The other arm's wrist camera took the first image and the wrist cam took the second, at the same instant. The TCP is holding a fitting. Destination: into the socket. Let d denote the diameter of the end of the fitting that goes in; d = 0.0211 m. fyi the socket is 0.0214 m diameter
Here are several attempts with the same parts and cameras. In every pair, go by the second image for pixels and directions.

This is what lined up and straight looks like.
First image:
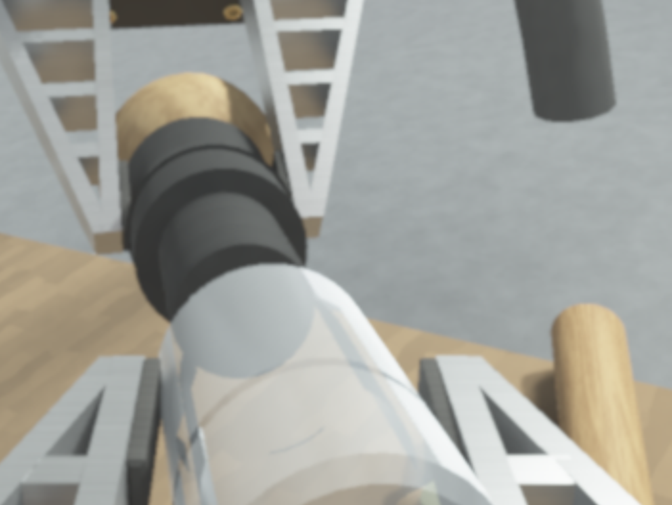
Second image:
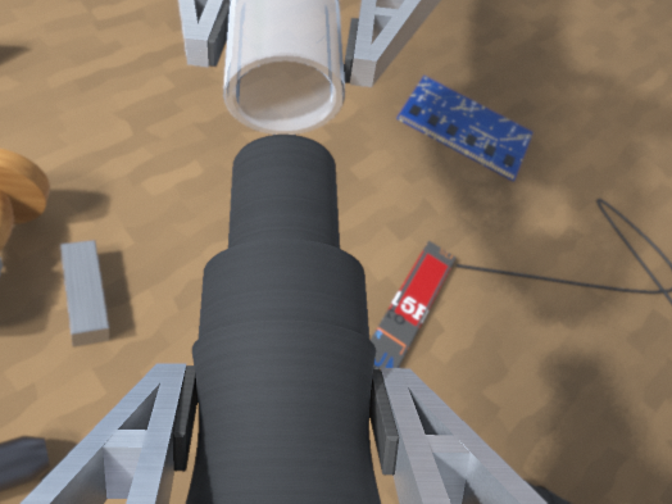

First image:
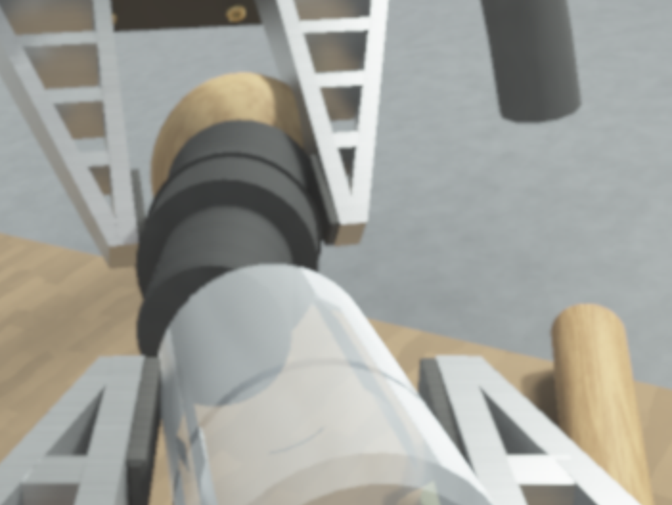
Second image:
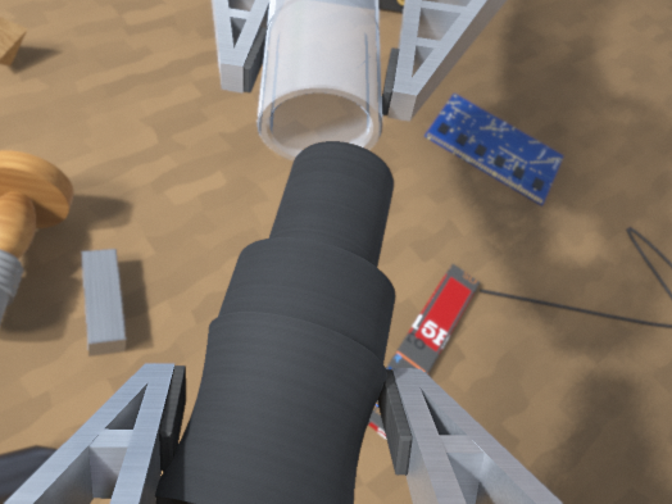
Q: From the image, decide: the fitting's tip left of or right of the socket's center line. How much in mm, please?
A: Right, 5 mm

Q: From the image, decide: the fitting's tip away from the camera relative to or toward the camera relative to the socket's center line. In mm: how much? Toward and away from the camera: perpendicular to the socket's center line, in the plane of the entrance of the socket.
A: Away, 1 mm

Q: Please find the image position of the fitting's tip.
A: [343, 173]

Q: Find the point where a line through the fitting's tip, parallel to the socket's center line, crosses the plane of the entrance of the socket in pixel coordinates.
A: [343, 131]

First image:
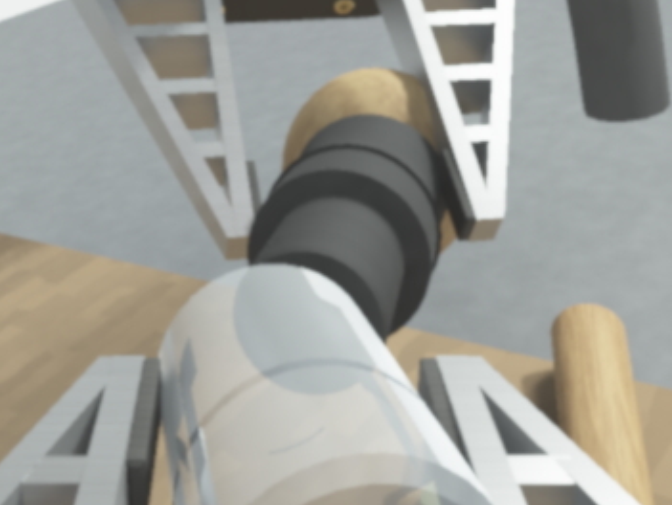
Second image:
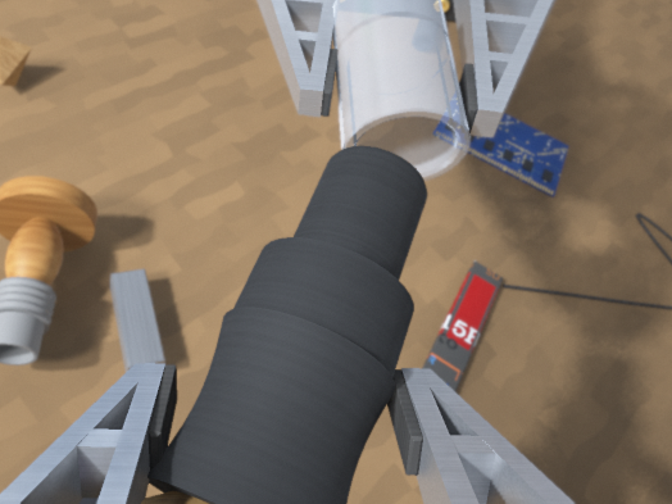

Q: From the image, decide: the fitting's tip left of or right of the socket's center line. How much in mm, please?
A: Left, 6 mm

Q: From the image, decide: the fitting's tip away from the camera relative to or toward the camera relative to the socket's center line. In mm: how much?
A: Toward, 3 mm

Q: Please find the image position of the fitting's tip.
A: [377, 179]

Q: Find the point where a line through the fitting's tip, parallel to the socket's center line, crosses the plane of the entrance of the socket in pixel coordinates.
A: [373, 146]

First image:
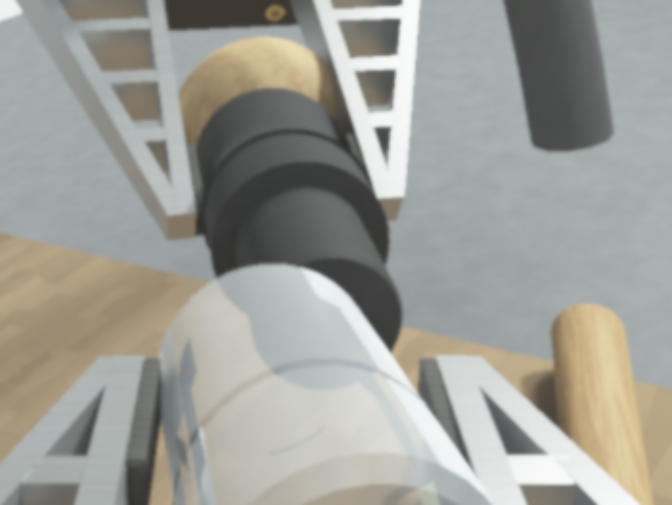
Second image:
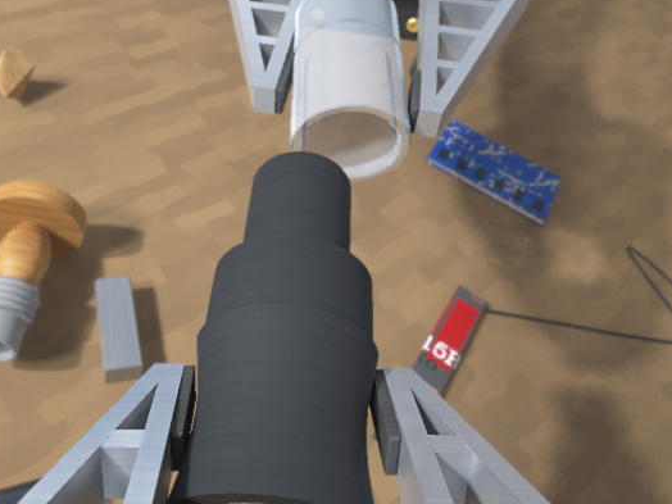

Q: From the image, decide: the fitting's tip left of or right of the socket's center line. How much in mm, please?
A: Left, 11 mm

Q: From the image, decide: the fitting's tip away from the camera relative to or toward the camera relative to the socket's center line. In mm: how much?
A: Toward, 1 mm

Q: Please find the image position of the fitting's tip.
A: [301, 185]

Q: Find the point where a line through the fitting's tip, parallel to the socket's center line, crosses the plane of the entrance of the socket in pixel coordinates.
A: [302, 145]

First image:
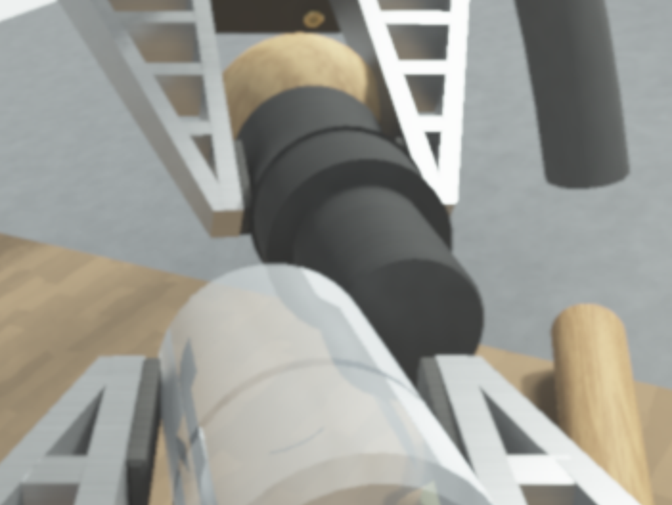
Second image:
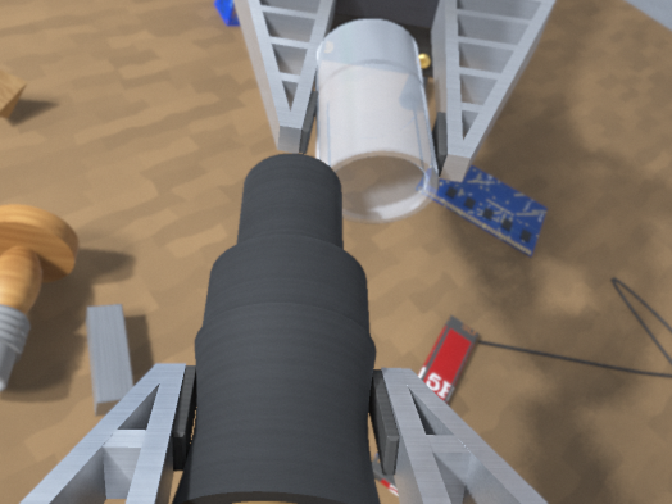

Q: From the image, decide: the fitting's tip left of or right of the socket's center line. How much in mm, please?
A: Left, 18 mm

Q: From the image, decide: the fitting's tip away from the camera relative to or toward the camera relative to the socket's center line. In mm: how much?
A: Toward, 5 mm

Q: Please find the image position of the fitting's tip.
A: [292, 187]

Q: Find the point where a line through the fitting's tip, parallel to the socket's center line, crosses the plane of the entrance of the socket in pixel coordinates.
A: [292, 178]

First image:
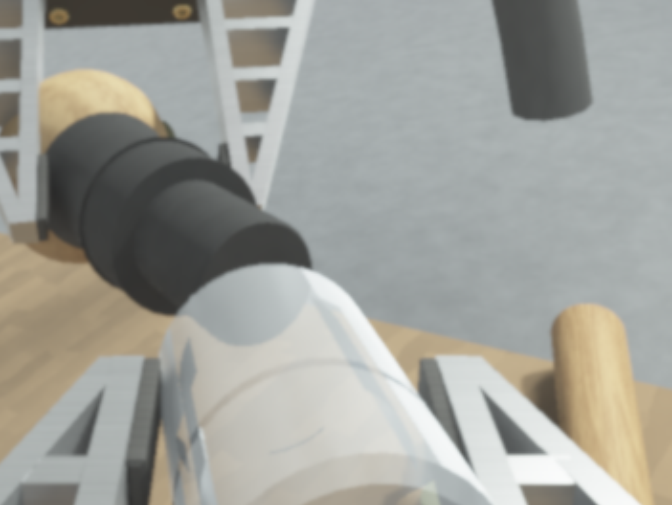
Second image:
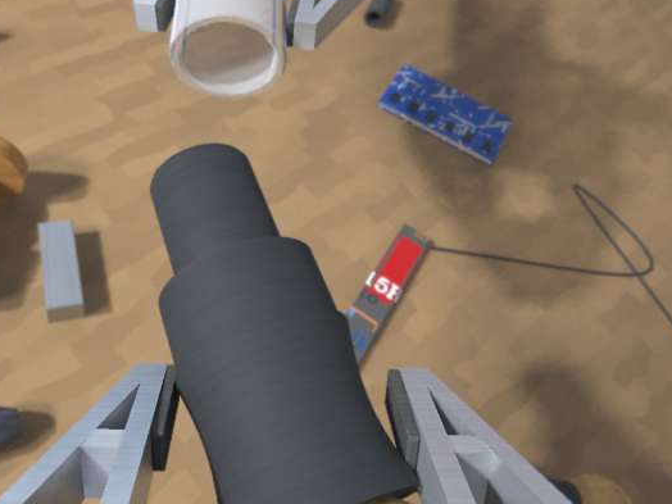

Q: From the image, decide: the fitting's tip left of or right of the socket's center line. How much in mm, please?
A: Left, 4 mm

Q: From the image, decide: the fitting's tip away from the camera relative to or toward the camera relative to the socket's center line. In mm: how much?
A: Away, 2 mm

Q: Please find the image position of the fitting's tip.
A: [199, 176]

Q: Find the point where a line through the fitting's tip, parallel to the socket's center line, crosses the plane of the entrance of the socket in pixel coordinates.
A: [209, 64]
